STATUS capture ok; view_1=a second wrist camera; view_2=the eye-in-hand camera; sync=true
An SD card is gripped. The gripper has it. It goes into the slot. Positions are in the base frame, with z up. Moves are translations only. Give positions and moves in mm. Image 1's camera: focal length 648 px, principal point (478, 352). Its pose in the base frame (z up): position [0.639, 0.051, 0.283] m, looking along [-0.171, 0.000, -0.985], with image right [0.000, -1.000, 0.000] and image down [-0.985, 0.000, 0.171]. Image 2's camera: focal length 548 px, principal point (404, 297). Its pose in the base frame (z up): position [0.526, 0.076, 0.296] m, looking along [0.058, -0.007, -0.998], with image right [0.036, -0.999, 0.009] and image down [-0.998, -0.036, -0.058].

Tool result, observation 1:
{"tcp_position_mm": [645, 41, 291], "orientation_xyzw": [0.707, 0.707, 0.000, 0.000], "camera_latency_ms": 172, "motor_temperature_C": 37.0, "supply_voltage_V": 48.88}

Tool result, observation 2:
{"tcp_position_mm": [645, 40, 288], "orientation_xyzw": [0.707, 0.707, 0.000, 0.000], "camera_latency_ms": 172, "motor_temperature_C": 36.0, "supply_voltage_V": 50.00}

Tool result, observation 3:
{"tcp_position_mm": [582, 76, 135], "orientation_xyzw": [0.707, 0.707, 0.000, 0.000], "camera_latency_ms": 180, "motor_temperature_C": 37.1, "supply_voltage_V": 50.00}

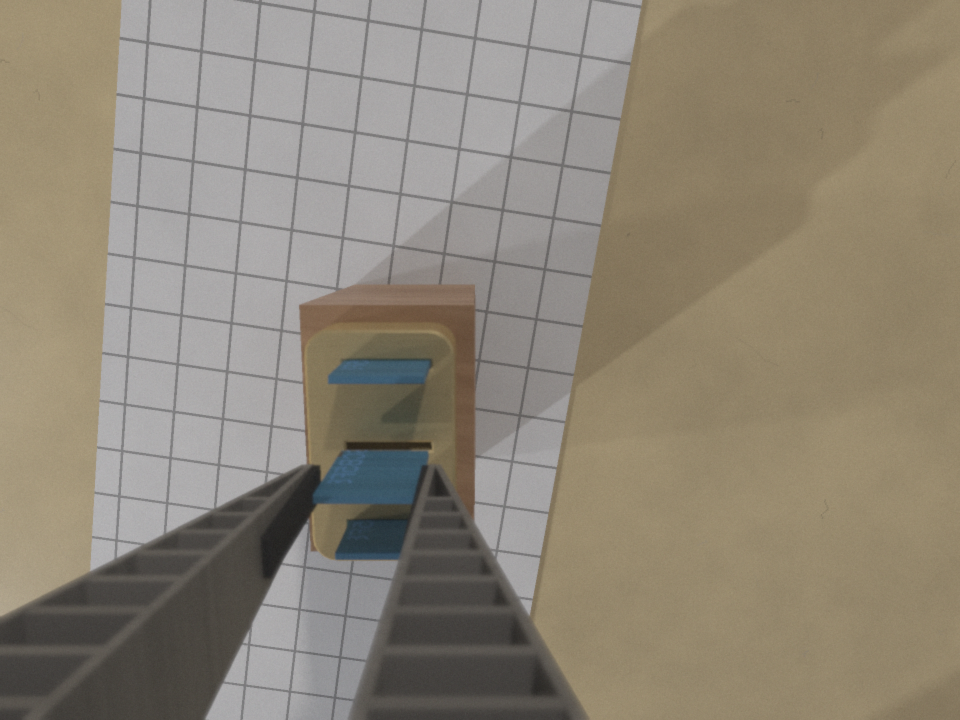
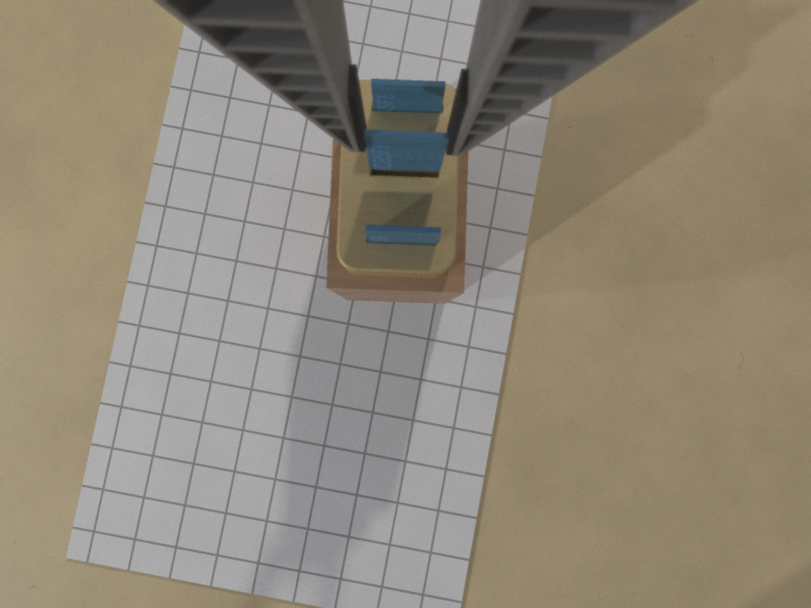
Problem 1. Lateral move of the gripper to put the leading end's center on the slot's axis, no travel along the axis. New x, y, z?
[582, 76, 135]

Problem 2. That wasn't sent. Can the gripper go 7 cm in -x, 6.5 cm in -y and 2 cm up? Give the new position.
[512, 11, 155]
